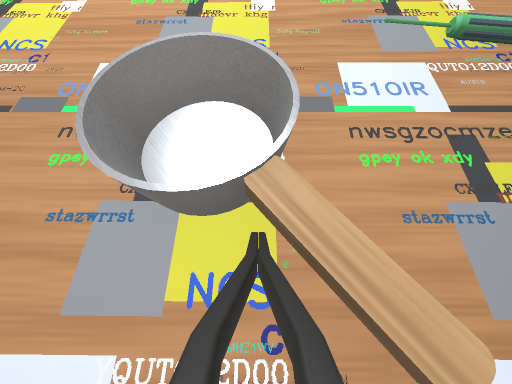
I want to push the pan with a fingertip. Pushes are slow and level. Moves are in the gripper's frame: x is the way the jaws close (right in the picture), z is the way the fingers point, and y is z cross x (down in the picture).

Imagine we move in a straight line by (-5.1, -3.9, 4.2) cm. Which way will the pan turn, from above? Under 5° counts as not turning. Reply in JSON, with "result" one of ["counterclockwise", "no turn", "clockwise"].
{"result": "clockwise"}

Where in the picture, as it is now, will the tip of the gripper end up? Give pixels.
(185, 158)
